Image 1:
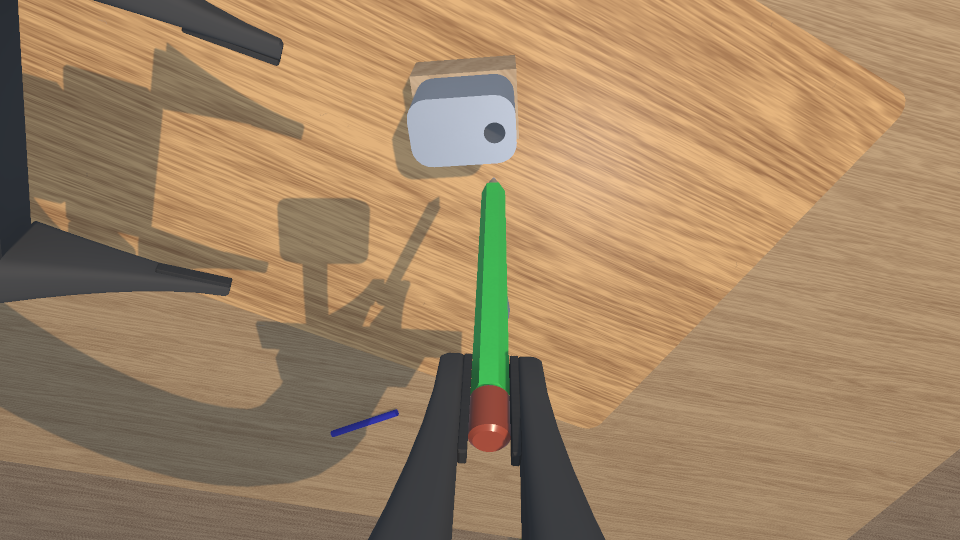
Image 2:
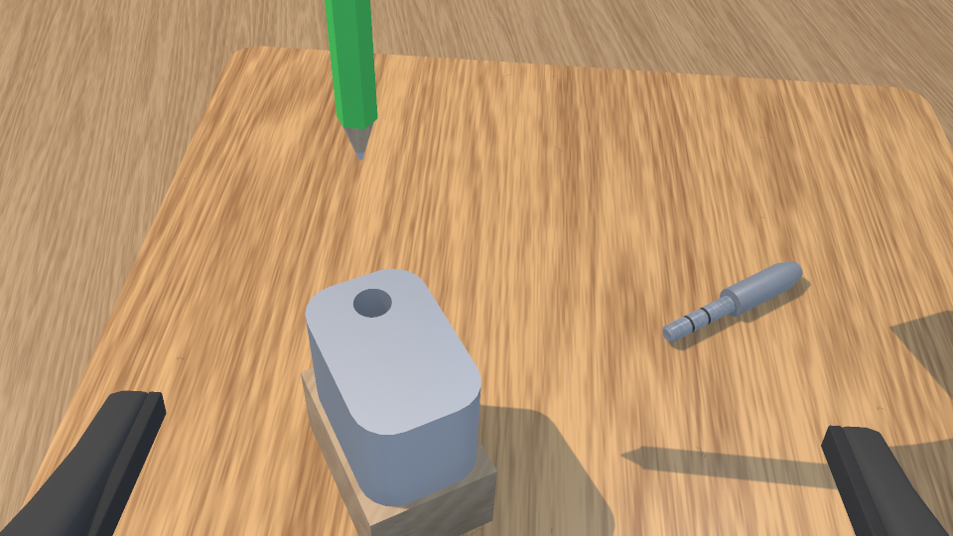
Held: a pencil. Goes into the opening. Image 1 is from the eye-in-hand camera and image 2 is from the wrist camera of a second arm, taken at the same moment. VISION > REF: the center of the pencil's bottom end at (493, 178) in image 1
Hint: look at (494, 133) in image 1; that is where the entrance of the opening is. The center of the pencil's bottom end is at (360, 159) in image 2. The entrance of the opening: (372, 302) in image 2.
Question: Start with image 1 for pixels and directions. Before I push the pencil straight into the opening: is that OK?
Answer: Yes. It's lined up and straight, so guide it straight in.
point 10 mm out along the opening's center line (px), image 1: (494, 141)
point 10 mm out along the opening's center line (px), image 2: (370, 277)
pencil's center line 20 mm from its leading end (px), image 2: (354, 86)
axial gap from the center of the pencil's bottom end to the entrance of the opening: 49.7 mm
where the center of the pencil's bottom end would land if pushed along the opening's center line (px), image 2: (371, 303)
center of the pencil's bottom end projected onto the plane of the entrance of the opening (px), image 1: (494, 132)
